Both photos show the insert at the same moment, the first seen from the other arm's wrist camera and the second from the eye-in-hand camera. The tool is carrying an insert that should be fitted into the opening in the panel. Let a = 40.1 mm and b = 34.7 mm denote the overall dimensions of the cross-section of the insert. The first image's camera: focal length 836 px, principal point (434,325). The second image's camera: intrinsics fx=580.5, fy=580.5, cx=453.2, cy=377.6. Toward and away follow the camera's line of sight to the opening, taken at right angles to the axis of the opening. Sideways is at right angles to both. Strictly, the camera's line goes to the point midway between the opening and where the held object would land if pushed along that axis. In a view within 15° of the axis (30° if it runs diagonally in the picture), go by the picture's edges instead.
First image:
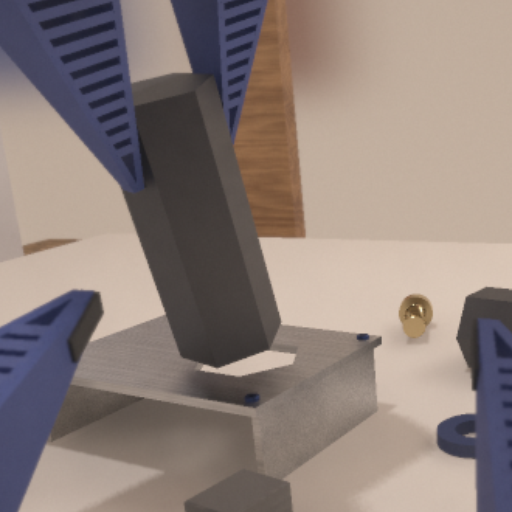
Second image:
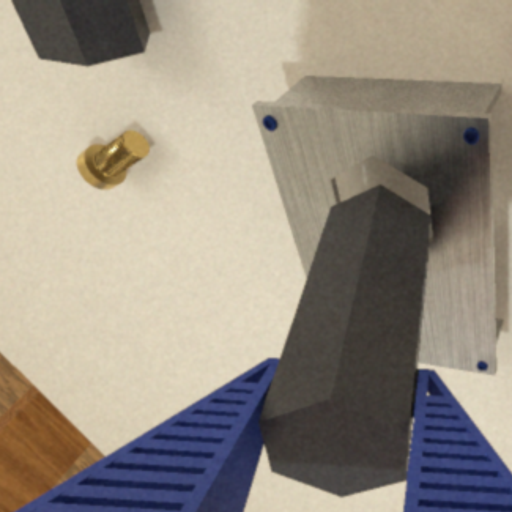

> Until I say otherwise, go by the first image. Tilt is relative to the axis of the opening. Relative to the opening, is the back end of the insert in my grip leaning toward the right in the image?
No
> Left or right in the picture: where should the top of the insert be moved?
Right
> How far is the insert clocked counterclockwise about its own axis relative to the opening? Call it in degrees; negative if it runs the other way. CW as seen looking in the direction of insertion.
-8
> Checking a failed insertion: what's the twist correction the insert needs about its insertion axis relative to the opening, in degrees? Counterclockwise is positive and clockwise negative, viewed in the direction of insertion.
8°
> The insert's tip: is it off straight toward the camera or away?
Away, by 12°.
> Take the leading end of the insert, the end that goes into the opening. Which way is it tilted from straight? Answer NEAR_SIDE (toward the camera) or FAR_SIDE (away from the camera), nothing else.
FAR_SIDE
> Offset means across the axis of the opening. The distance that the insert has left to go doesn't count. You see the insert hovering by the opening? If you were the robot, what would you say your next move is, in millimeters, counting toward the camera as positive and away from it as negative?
+3 mm
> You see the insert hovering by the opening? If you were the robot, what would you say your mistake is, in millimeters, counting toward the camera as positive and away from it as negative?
-3 mm
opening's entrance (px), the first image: (248,357)
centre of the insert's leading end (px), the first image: (232,339)
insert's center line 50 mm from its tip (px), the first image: (194,220)
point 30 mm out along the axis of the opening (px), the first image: (239,281)
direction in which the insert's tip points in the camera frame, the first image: [0.14, 0.85, 0.51]
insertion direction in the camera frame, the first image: [0.04, 0.96, 0.29]
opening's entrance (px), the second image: (382,210)
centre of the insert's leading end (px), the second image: (381,235)
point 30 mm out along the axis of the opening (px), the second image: (349,259)
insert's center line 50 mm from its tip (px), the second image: (362,327)
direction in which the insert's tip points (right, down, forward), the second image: [0.03, -0.72, 0.69]
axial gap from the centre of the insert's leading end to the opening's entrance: 7 mm
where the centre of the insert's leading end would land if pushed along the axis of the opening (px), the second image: (388,224)
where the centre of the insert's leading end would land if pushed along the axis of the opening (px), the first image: (234,357)
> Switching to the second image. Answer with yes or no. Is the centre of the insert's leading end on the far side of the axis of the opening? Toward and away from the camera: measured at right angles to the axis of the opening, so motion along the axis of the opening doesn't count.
yes
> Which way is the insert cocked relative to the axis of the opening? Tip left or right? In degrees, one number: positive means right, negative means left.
-11
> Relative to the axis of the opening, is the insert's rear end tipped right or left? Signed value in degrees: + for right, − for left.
11
